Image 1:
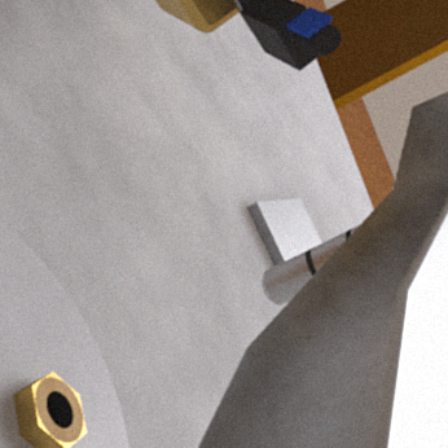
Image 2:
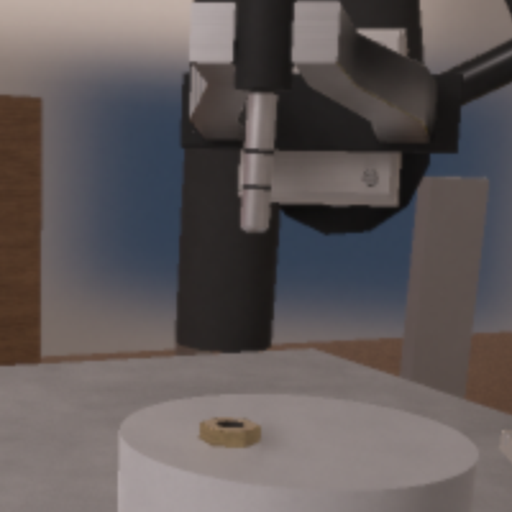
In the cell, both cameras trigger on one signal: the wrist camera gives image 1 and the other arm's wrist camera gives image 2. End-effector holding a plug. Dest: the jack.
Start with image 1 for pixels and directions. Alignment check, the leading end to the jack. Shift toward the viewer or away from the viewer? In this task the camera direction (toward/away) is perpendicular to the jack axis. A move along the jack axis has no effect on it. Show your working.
Image 1: leading end at [269, 290], jack at [59, 409]
Image 2: leading end at [254, 231], jack at [230, 424]
Let g be the gap along the axis, d the offset away from image 1's camera, and s the offset downward in image 1
s ≈ -2.0 mm
In image 1 it looks 35.9 mm out along the axis: 0.84 g + 0.55 d = 35.9
In image 2 it looks 43.0 mm out along the axis: 0.97 g - 0.2 d + 0.15 s = 43.0
Solving: g = 44.2 mm, d = -2.2 mm
Answer: away
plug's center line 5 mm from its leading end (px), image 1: [294, 277]
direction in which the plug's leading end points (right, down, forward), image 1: [-0.88, 0.44, 0.16]
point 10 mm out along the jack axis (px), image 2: [232, 382]
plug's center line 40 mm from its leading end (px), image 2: [266, 40]
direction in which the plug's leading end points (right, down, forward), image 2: [-0.05, 0.97, 0.23]
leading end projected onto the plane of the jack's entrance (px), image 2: [242, 424]
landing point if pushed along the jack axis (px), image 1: [48, 402]
